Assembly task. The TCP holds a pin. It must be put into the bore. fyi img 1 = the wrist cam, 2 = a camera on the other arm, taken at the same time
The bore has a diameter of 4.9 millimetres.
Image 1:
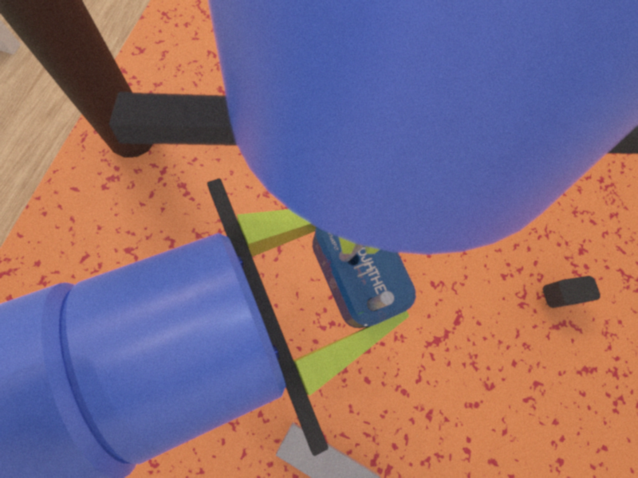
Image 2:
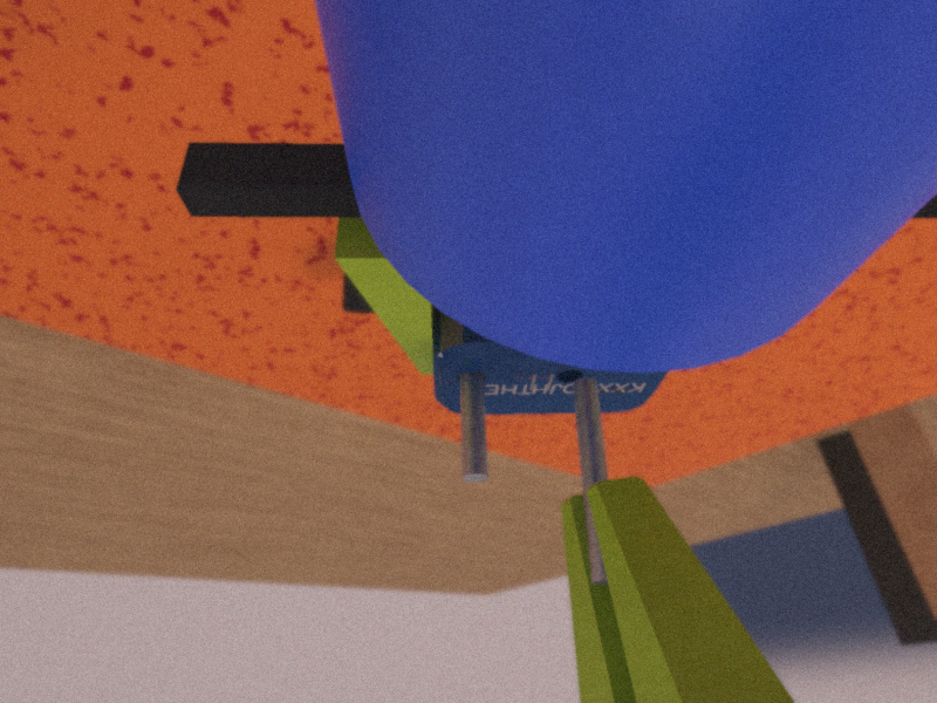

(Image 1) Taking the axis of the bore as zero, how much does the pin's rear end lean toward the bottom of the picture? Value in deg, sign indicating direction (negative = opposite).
1
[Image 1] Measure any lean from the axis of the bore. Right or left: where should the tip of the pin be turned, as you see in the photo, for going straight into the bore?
right
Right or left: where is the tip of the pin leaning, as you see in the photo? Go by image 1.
left
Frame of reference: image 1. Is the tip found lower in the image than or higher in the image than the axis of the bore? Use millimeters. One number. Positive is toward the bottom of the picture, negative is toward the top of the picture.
0
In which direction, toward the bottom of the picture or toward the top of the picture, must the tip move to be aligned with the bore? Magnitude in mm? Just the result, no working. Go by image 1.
0 mm
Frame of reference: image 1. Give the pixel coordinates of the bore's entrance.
(353, 259)
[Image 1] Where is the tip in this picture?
(344, 256)
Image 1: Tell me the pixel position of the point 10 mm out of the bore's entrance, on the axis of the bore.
(358, 252)
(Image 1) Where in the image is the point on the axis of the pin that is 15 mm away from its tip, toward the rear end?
(353, 246)
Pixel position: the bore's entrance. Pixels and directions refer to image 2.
(569, 376)
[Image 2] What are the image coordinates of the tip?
(584, 383)
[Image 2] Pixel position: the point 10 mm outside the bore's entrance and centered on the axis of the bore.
(576, 426)
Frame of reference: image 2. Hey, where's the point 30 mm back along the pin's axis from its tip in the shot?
(603, 557)
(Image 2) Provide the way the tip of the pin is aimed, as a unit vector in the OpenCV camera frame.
[0.00, -0.87, 0.49]
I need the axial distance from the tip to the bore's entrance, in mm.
3 mm
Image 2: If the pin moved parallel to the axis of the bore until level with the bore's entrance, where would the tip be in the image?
(582, 368)
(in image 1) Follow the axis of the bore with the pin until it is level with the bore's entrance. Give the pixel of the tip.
(343, 257)
